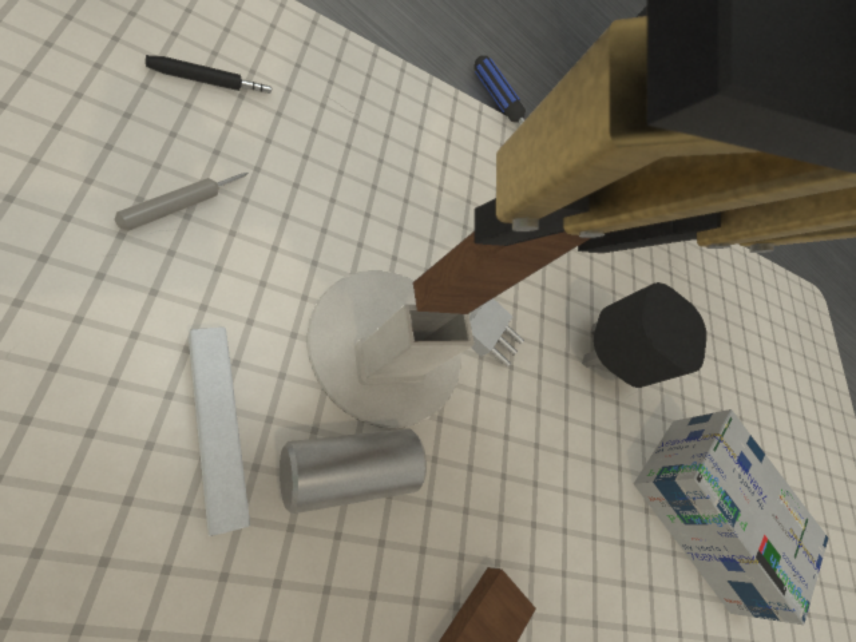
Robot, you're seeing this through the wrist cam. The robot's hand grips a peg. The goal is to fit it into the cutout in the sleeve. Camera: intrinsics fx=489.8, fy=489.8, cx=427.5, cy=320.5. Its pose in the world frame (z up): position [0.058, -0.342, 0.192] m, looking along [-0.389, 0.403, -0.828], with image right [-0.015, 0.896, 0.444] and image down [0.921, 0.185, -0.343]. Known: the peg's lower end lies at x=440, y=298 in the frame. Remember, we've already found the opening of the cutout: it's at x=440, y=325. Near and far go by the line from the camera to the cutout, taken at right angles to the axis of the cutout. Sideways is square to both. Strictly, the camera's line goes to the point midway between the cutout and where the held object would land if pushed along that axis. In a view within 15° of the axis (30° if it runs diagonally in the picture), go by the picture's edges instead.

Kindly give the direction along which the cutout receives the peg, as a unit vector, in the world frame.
[0.00, 0.00, -1.00]
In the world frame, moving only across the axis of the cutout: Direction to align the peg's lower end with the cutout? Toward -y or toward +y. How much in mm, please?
+y, 2.1 mm
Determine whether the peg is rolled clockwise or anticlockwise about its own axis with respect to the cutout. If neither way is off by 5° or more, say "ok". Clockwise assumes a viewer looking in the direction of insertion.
ok
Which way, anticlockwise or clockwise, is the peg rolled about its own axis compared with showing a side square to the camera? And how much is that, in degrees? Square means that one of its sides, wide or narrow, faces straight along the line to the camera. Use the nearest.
clockwise, 33°
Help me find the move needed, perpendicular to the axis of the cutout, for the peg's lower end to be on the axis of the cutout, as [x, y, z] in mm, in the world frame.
[8.0, 2.1, 0.0]
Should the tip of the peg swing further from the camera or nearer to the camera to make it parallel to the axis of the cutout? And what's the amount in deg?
further, 4°
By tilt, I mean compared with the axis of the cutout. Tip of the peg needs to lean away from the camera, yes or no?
Yes
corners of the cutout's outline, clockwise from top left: x=410, y=309, x=463, y=310, x=469, y=340, x=414, y=340
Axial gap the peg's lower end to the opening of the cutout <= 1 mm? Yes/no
no
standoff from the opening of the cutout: 4.3 mm
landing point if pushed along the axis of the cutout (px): x=435, y=303
